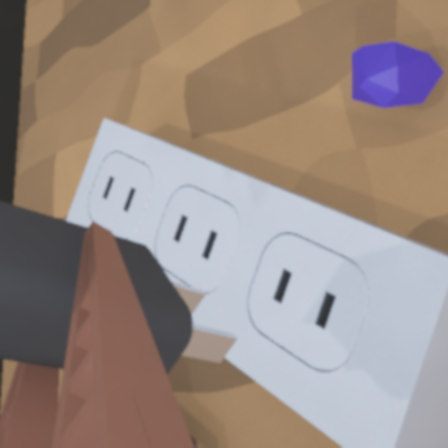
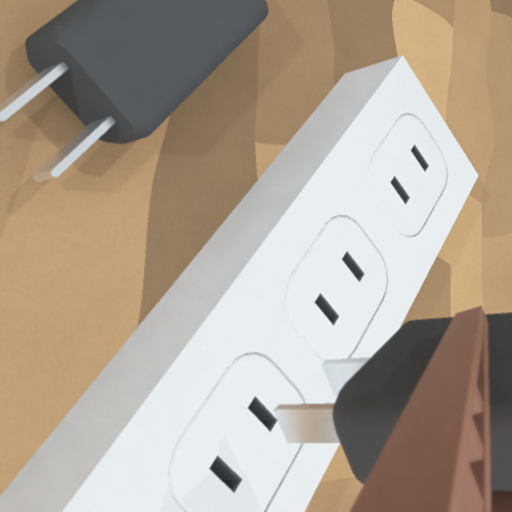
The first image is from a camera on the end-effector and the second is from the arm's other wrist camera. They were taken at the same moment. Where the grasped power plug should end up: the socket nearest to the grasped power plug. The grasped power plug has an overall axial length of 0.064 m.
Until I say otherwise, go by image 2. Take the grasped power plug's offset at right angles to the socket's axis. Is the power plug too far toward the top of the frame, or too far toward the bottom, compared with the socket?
Too far toward the top

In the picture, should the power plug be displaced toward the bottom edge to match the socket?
Yes

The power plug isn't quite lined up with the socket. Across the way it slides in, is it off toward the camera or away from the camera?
toward

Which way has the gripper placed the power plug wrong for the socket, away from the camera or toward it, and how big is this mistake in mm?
Toward the camera, 7 mm.

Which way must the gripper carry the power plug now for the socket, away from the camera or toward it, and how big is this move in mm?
Away from the camera, 7 mm.

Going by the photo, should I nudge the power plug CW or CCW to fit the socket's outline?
Nudge it 17.7° CCW.

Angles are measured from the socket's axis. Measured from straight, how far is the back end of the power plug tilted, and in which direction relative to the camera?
1.8°, away from the camera

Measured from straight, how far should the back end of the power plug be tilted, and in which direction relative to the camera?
1.8°, toward the camera

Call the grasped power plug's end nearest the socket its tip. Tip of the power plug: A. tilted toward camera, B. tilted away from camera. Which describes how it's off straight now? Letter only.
A
